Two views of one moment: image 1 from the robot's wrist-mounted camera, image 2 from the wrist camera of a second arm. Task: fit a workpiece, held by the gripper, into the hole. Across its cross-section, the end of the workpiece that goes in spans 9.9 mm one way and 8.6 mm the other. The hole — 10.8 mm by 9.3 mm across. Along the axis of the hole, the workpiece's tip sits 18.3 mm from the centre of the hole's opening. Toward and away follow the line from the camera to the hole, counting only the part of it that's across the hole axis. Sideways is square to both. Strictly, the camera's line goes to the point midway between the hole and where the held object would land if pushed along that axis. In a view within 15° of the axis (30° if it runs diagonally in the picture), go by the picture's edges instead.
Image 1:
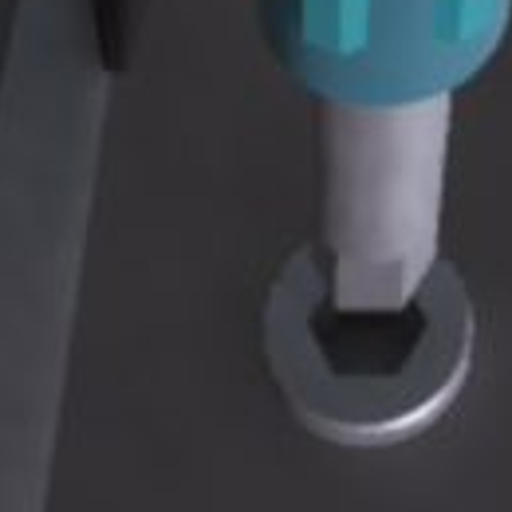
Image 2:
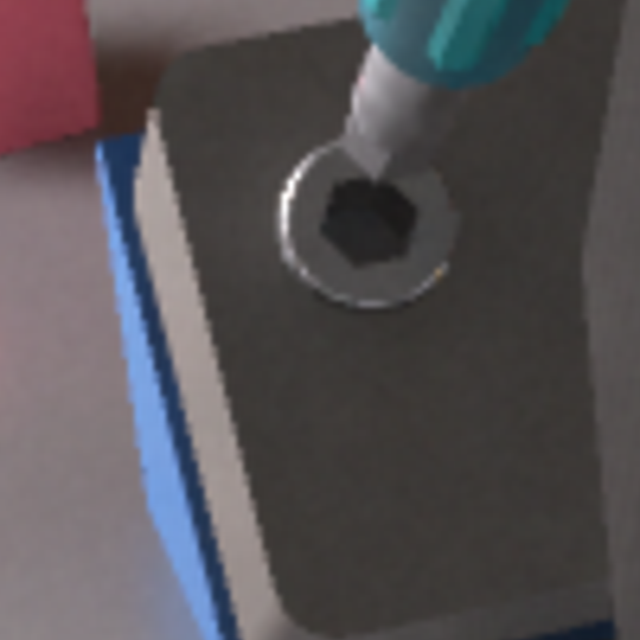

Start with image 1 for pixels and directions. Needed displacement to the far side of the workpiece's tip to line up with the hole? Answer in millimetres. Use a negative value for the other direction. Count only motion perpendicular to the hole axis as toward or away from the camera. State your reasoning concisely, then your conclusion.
Image 1: tip at (371, 259), hole at (368, 322)
Image 2: tip at (388, 139), hole at (370, 220)
Let g be the gap along the axis, d the offset away from image 1's camera, and s the offset to the right in image 1
s ≈ 0.0 mm
In image 1 it looks 4.6 mm out along the axis: 0.39 g + 0.92 d = 4.6
In image 2 it looks 7.9 mm out along the axis: 0.32 g - 0.74 d - 0.59 s = 7.9
Solving: g = 18.3 mm, d = -2.8 mm
Final answer: +2.8
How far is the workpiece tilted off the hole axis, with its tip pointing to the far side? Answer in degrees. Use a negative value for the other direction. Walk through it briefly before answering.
Tip at (371, 259)
30 mm back along its center line: (380, 62)
If it were straight, that would be at (380, 62)
The difference has a component of 0.0 px to the near side
At about 13.11 px/mm, that's 0.0 / 13.11 = 0.0 mm
Its rear end leans asin(0.0 / 30) = 0° that way
Final answer: 0
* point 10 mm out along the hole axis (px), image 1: (370, 271)
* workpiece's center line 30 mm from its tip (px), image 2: (435, 33)
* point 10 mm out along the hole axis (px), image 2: (383, 191)
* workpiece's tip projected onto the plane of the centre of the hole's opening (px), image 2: (363, 195)
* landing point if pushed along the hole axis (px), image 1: (366, 354)
